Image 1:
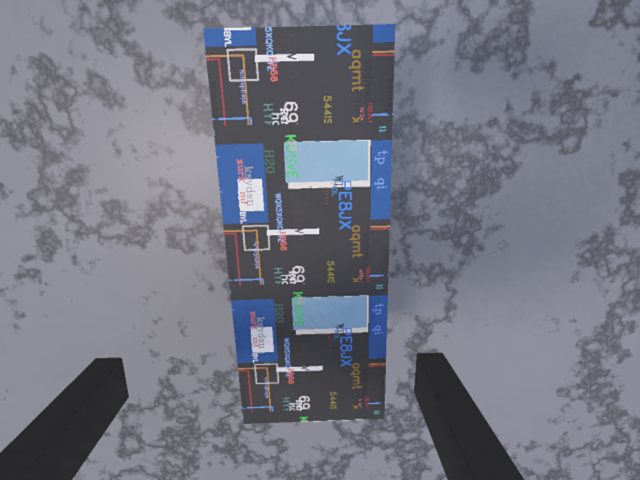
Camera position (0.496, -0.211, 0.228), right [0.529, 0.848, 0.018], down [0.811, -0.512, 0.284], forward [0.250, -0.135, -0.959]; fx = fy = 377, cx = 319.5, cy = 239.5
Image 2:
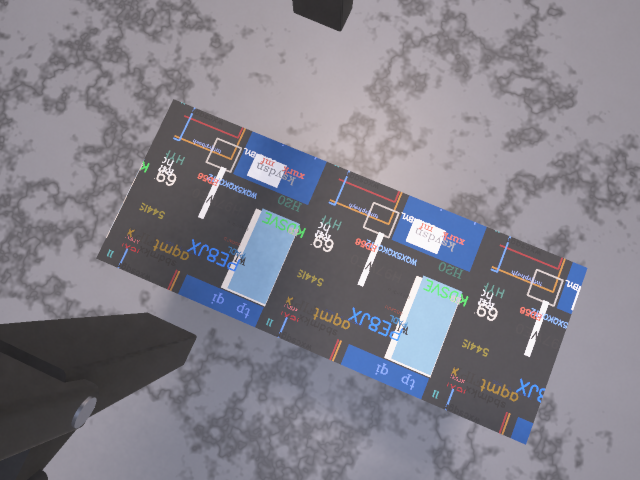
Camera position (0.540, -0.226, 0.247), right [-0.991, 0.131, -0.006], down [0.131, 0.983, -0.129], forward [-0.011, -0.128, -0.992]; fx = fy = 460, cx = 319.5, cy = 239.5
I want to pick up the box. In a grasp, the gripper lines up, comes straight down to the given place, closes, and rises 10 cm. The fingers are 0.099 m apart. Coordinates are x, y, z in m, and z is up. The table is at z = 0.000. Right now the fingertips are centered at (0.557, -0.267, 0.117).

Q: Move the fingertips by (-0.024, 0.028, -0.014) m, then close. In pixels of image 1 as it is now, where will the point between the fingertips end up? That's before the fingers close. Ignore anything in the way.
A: (304, 264)

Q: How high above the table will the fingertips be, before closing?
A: 0.102 m

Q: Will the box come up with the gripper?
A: No

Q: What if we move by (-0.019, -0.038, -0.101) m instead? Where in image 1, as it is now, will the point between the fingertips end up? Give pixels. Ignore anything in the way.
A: (218, 276)

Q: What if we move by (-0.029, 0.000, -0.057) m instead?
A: (249, 255)
